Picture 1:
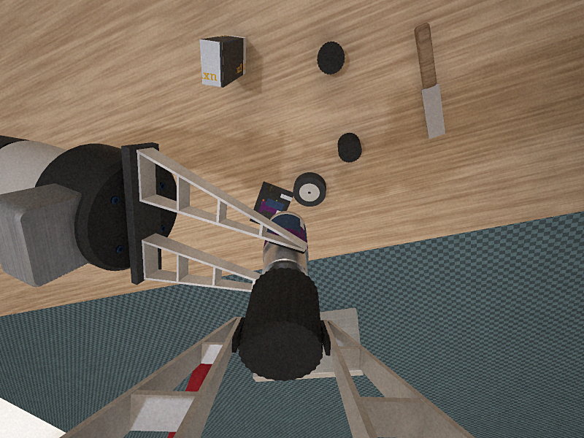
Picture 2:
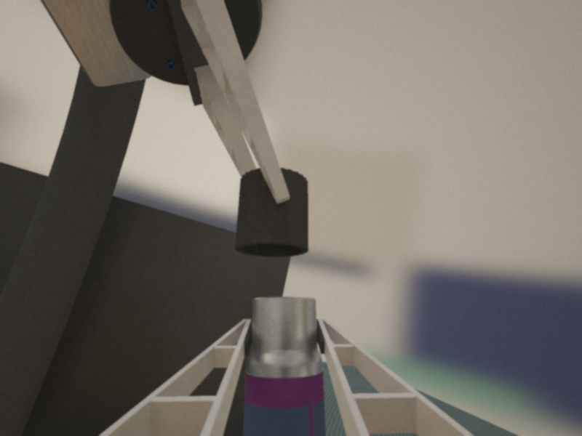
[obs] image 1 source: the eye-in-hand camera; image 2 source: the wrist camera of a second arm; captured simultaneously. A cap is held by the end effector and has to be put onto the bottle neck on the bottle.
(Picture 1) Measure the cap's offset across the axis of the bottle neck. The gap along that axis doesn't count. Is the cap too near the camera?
Yes

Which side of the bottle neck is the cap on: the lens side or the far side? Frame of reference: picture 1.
the lens side

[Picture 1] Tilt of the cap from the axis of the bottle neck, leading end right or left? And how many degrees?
right, 2 degrees

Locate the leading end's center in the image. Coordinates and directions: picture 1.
[284, 295]

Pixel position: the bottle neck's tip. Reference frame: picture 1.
[284, 279]

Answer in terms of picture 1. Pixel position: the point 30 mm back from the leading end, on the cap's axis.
[280, 348]

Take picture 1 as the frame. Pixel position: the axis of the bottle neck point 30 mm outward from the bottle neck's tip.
[283, 319]

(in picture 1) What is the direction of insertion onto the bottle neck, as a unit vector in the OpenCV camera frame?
[0.00, -0.40, 0.91]

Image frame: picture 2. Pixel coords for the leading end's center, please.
[272, 250]

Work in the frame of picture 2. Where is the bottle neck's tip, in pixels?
[284, 298]

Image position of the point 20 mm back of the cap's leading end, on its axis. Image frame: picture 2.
[273, 206]

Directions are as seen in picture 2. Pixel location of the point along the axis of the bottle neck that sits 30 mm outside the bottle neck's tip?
[284, 228]

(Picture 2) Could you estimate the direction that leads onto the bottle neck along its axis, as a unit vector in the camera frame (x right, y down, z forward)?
[0.01, 0.94, -0.34]

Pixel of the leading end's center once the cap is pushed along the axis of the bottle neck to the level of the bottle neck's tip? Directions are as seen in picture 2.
[271, 298]

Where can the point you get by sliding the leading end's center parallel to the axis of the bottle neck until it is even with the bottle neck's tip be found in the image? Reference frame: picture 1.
[285, 271]

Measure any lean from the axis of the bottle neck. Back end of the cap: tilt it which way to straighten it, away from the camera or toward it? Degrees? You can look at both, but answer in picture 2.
Away from the camera, 2°
